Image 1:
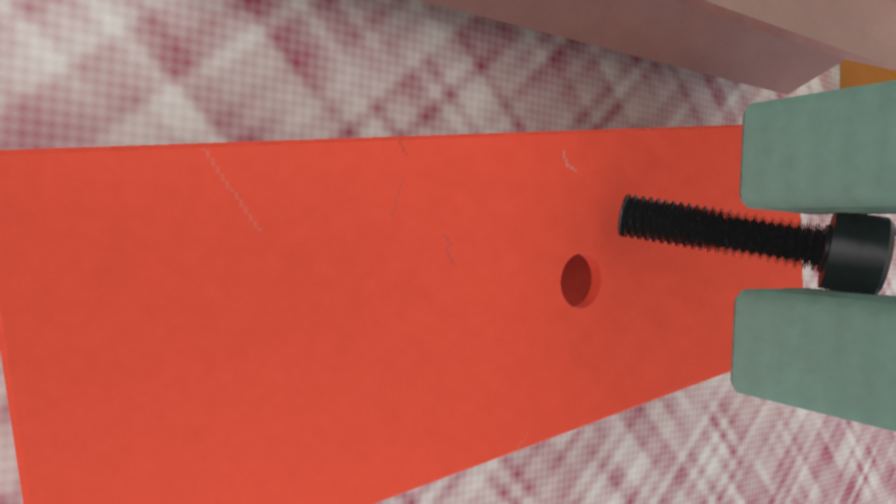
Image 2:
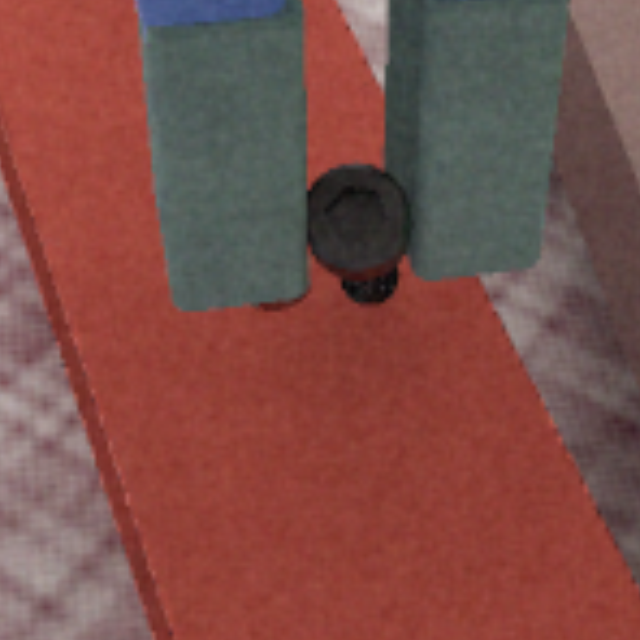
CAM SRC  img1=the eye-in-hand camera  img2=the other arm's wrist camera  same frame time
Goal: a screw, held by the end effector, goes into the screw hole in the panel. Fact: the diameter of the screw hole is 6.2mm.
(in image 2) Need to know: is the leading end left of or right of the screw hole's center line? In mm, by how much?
right, 8.0 mm

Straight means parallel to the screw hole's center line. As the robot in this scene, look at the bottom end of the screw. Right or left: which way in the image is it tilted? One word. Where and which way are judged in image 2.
right

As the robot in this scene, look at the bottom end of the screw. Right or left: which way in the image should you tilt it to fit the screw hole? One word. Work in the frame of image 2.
left

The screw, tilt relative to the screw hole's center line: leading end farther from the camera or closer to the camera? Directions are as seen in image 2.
farther

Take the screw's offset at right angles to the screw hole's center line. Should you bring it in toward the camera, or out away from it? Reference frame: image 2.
Out away from it

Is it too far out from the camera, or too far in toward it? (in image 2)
Too far in toward the camera, 2.0 mm.
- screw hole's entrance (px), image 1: x=581, y=280
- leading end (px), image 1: x=623, y=214
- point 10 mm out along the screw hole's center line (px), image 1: x=653, y=289
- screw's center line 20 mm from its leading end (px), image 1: x=829, y=249
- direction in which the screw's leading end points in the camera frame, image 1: [-0.88, -0.19, 0.44]
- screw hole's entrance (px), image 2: x=273, y=283
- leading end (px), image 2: x=370, y=277
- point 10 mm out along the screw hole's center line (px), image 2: x=270, y=199
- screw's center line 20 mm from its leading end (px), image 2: x=359, y=227
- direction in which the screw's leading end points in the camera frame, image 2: [-0.07, 0.17, 0.98]
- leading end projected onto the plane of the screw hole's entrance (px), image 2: x=369, y=299
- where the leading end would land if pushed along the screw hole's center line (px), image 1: x=604, y=215

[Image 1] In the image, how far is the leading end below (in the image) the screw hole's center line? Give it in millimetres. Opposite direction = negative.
-7.6

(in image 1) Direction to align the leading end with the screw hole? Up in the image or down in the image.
down
